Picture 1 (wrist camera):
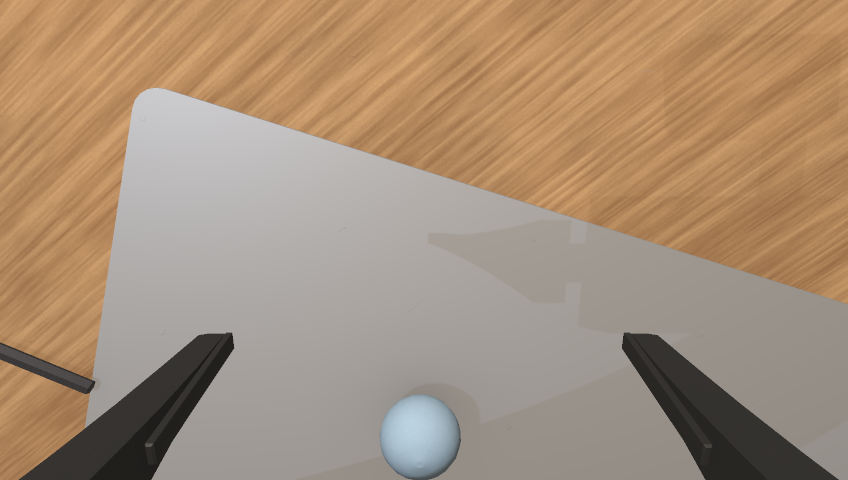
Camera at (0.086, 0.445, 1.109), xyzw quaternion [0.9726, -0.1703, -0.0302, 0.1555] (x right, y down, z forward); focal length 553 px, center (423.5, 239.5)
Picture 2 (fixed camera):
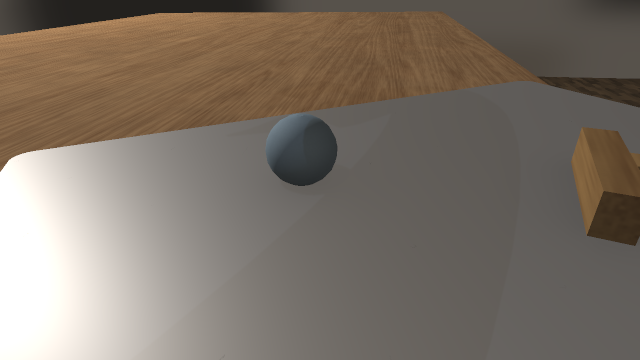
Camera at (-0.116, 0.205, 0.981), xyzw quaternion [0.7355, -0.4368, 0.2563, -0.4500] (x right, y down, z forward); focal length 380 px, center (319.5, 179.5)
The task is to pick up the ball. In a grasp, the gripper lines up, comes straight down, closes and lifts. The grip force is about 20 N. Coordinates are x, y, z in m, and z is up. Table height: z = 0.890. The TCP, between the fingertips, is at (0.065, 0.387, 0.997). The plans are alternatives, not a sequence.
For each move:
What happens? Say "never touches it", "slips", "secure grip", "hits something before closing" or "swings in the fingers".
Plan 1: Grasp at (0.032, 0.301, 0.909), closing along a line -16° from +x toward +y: secure grip
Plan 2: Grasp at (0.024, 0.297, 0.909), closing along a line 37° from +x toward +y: secure grip
